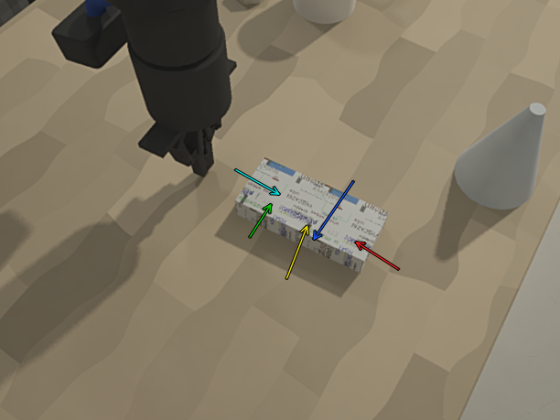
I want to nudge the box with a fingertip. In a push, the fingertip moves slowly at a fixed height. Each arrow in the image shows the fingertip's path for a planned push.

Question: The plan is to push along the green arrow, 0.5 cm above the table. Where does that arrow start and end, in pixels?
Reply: From (249, 236) to (270, 204)

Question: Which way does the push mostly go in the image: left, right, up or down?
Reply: up

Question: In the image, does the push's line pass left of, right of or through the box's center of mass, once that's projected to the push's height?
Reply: Left of it

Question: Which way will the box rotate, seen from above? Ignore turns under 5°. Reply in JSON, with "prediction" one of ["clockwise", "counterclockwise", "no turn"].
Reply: {"prediction": "clockwise"}
